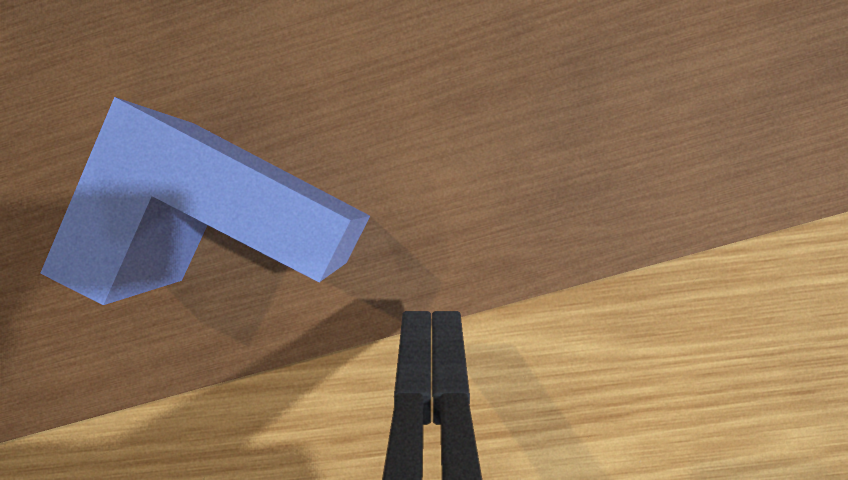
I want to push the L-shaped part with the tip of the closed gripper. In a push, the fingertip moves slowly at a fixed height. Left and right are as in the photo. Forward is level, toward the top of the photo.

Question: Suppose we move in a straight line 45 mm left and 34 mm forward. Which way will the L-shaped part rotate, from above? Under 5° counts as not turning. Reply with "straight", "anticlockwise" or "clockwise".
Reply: anticlockwise

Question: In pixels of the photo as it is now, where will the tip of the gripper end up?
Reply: (282, 214)

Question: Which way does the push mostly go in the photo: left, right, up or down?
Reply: left

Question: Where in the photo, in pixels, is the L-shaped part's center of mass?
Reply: (213, 205)
